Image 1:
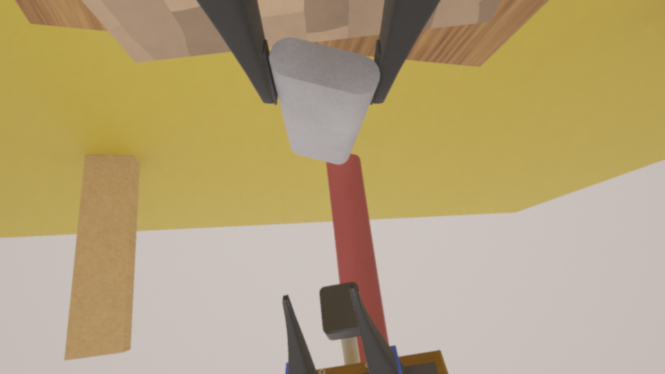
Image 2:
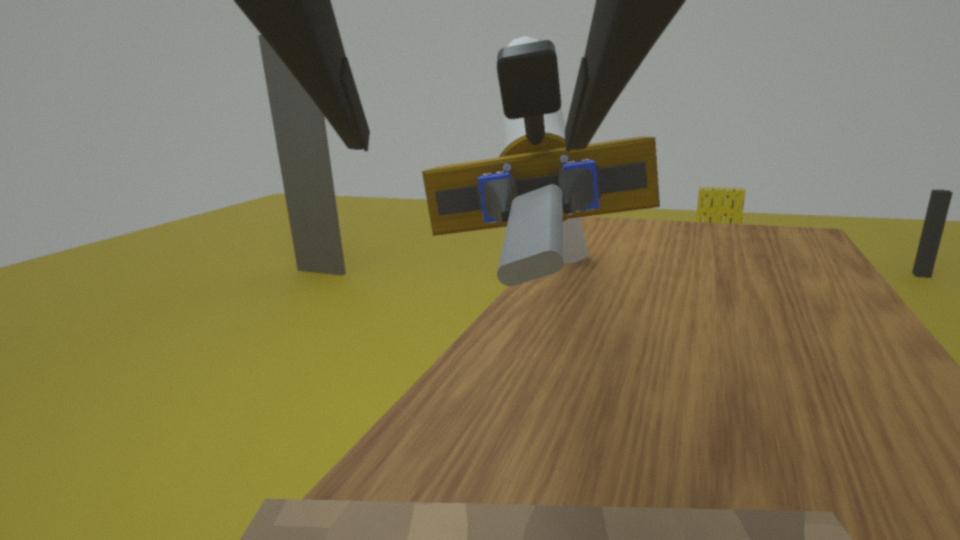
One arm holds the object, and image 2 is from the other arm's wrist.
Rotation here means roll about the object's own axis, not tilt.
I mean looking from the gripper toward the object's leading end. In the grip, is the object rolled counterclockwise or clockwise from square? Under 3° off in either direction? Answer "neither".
Clockwise
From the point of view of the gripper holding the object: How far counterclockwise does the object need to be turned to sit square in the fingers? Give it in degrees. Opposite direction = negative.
+13.8
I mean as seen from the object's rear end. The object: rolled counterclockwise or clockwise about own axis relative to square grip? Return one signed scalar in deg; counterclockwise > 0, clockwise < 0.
-13.8
